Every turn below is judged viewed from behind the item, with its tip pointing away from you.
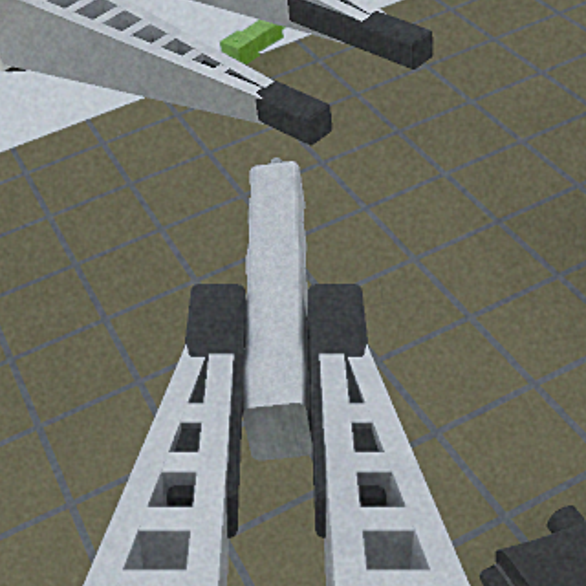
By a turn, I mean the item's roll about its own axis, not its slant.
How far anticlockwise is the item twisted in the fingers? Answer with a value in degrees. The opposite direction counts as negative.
8
